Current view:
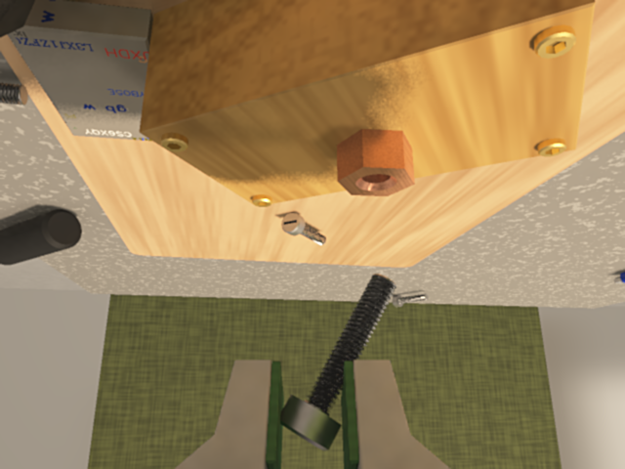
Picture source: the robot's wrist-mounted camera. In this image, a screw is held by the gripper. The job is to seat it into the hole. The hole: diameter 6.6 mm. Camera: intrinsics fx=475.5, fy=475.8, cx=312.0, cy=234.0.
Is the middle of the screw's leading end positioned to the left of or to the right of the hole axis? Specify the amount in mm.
right, 0.9 mm
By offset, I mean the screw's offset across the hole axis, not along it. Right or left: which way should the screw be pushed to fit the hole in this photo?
It should be pushed to the left.
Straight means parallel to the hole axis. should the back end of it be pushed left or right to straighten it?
right
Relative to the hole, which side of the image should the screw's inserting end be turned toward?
Left
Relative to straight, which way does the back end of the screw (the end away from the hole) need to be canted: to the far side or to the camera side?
Far side
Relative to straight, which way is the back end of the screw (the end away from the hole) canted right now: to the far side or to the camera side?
Camera side
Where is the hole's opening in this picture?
[376, 182]
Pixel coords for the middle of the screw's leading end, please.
[384, 280]
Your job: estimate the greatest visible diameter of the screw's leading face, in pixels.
27 px
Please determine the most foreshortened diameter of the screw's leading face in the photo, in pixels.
8 px
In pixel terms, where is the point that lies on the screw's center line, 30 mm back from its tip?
[316, 409]
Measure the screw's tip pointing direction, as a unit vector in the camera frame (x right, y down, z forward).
[0.50, -0.81, 0.32]
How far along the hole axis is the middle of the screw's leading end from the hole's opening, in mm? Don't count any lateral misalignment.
22.9 mm
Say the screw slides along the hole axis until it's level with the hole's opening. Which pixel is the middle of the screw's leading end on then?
[380, 183]
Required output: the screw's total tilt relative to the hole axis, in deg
30°
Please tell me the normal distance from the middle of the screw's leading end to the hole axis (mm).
0.9 mm
